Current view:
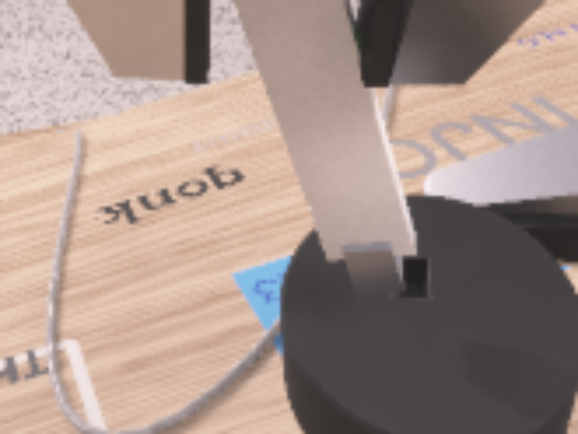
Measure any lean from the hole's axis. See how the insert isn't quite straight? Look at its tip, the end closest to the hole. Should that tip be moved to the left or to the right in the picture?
Left
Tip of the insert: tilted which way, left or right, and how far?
11° to the right
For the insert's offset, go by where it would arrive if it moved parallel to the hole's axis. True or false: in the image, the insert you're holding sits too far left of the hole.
True
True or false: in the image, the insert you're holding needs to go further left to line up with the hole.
False
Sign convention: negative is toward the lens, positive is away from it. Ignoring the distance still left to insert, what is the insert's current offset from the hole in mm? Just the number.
-5.4
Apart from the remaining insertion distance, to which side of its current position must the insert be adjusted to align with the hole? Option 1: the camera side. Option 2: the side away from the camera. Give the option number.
2
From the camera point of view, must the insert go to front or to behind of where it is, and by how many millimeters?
To behind, 5.4 mm
